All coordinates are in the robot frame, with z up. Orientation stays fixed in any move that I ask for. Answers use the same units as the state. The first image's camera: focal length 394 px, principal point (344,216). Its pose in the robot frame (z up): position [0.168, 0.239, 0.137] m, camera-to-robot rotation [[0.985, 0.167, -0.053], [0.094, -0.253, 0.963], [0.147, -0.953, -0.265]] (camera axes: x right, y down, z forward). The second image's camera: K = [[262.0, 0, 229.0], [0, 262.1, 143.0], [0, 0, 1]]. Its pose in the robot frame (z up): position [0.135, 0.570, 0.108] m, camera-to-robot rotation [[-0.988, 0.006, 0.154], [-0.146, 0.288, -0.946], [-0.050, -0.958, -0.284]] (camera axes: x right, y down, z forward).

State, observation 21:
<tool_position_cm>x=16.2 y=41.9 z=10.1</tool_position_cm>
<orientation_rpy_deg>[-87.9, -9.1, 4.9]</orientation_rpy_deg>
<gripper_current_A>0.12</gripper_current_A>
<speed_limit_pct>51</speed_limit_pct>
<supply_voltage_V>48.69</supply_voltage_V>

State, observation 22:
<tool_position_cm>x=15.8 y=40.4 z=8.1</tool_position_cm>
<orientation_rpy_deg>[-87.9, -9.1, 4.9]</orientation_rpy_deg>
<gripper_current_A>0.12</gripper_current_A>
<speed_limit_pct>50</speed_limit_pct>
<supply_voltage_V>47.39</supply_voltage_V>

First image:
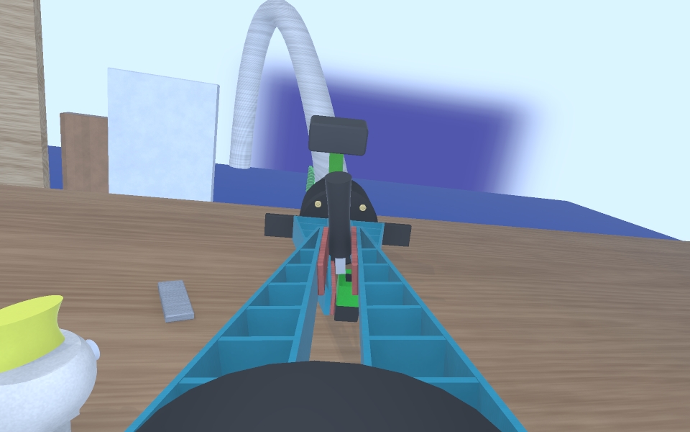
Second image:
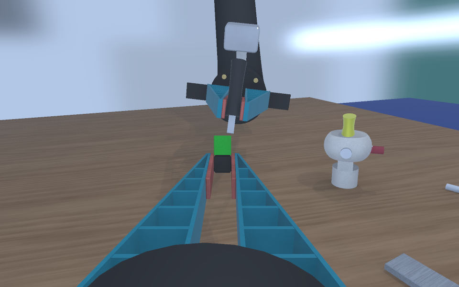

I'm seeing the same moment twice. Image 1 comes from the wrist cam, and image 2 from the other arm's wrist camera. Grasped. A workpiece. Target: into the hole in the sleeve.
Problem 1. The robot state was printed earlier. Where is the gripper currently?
x=15.8 y=40.4 z=8.1
